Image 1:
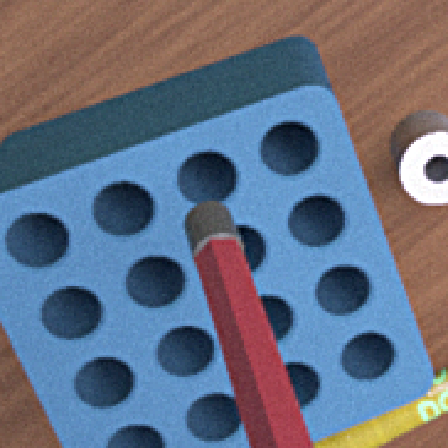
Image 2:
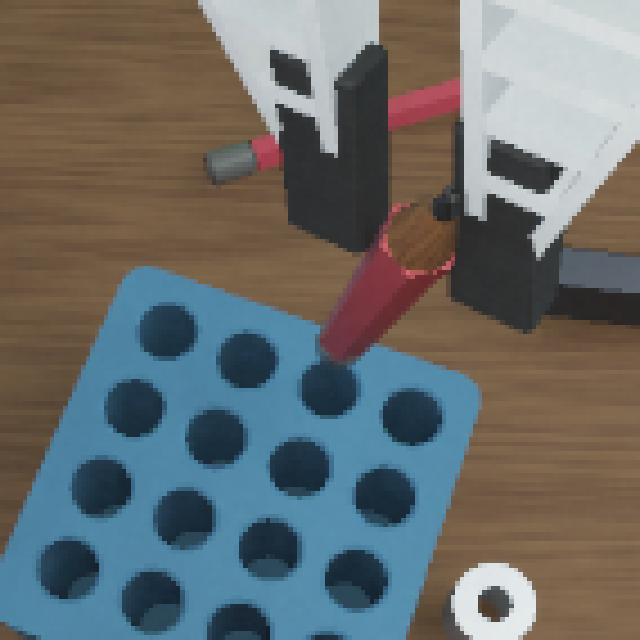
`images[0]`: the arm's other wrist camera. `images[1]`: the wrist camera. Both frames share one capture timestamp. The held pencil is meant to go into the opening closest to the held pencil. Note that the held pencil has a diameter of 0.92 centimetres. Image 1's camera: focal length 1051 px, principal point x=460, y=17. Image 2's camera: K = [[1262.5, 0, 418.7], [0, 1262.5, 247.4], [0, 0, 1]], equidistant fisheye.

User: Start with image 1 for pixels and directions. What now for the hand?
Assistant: Tilt the held pencil's rear end 11 degrees left and 10 degrees toward the camera, pivoting on its leading end. Then guide it straight in.
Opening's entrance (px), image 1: x=207, y=180
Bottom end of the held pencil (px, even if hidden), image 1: x=206, y=218
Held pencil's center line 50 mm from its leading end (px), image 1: x=267, y=401
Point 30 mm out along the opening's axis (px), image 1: x=206, y=241
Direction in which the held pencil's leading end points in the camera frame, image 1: [-0.38, -0.39, 0.84]
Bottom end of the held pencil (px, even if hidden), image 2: x=338, y=345
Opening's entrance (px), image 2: x=328, y=387
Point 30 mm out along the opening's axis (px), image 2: x=336, y=334
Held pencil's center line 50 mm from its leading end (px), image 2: x=365, y=309
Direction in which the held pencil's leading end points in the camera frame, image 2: [-0.15, 0.18, 0.97]
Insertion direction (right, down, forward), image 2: [-0.12, 0.43, 0.90]
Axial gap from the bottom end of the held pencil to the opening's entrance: 2.23 cm
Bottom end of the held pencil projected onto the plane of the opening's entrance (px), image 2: x=332, y=383
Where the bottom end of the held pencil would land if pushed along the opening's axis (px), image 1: x=207, y=175
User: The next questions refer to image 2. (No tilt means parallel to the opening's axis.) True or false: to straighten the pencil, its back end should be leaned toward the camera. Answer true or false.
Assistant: false
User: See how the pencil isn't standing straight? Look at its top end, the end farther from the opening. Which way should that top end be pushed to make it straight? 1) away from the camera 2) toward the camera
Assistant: 1
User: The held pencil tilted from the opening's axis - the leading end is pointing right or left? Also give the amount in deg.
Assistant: Left, 4 degrees
